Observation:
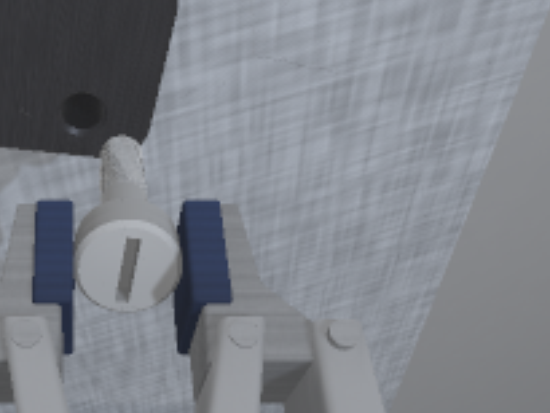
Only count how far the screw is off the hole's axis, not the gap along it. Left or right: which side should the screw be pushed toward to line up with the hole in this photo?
left
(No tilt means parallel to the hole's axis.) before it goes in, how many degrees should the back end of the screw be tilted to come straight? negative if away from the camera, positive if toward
-13.6°
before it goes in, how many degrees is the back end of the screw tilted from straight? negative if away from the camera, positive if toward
+13.6°
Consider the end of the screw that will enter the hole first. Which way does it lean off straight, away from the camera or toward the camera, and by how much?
Away from the camera, 13.6°
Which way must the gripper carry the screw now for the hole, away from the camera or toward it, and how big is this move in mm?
Away from the camera, 1.7 mm.
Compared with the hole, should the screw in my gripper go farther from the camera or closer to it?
It should go farther from the camera.
